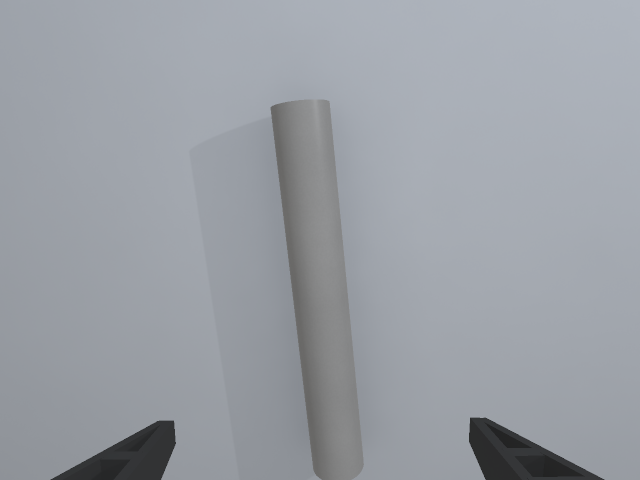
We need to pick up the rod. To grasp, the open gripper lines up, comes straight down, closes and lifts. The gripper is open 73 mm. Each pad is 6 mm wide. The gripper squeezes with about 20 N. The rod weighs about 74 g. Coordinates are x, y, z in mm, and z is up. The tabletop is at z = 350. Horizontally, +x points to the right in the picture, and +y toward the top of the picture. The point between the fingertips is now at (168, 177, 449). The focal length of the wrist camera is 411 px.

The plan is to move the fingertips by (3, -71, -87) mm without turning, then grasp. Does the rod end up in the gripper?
Yes

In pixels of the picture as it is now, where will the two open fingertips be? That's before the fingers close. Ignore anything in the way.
(252, 452) and (403, 450)
